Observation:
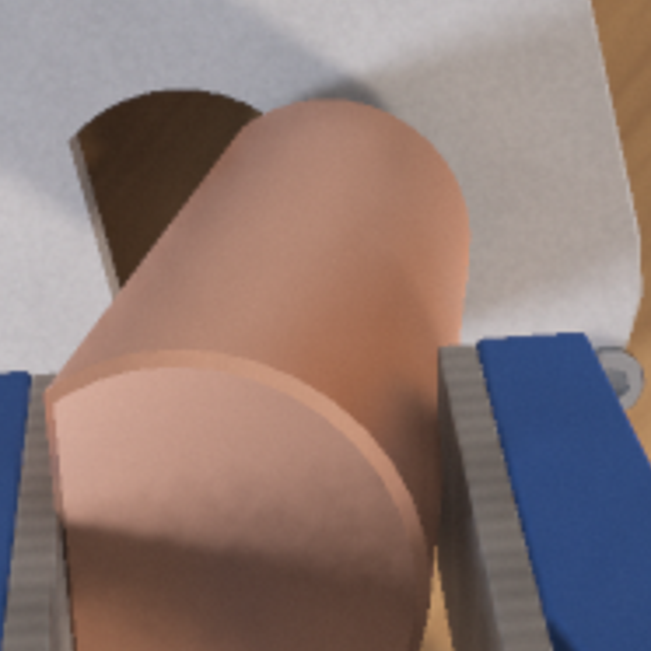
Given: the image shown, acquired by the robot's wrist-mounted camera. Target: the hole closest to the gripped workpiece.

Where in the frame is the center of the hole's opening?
x=183, y=232
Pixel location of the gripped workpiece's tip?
x=330, y=234
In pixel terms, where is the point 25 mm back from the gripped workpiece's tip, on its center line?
x=294, y=322
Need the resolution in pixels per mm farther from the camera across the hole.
10.5
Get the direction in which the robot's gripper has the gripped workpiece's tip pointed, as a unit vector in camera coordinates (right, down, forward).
[0.14, -0.22, 0.96]
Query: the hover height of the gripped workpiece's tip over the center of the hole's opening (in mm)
2
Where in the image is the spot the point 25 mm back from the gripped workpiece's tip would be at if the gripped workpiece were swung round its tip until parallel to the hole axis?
x=333, y=323
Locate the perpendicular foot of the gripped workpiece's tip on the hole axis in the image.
x=181, y=239
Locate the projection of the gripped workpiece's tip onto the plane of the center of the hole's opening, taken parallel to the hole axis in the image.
x=330, y=227
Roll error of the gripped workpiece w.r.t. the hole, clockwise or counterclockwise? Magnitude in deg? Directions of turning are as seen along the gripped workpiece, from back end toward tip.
10° clockwise
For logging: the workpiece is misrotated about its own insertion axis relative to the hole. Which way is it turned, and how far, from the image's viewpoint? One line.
clockwise 10 degrees
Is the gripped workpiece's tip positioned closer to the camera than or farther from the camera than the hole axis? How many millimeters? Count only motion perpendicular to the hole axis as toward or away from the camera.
2 mm closer
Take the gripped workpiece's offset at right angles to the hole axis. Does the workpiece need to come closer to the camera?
No.
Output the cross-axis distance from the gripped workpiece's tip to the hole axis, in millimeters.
13
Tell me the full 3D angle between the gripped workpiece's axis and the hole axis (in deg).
7
